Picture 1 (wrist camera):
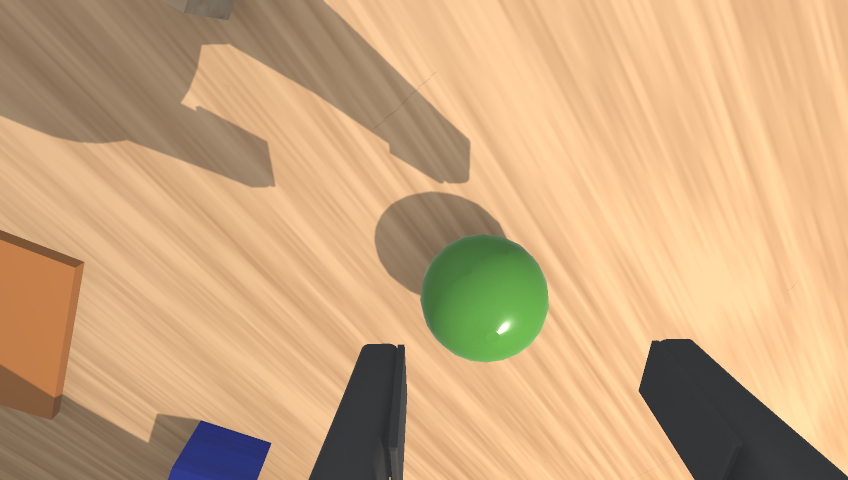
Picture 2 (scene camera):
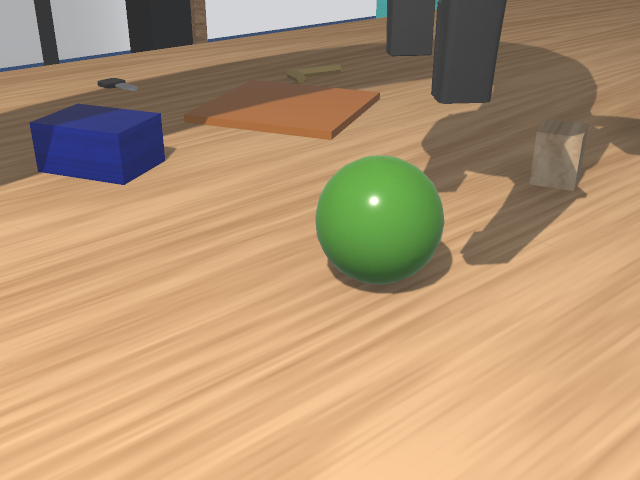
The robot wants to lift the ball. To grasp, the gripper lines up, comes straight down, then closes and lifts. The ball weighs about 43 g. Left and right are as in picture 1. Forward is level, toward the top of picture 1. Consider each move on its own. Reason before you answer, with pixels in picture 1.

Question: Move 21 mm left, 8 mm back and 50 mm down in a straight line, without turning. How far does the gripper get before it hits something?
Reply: Path of the gripper's tip: (524, 367) to (437, 291)
Height above the table: 85 mm to 36 mm
After 44 mm, a finger hits the ball at (535, 319).
Answer: About 44 mm

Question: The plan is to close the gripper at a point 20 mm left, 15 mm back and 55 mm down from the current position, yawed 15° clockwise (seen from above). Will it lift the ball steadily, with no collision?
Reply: Open fingertips: (362, 284) and (513, 315)
Their height above the table: 31 mm
Way in: a finger hits the ball at (525, 337).
Answer: No.
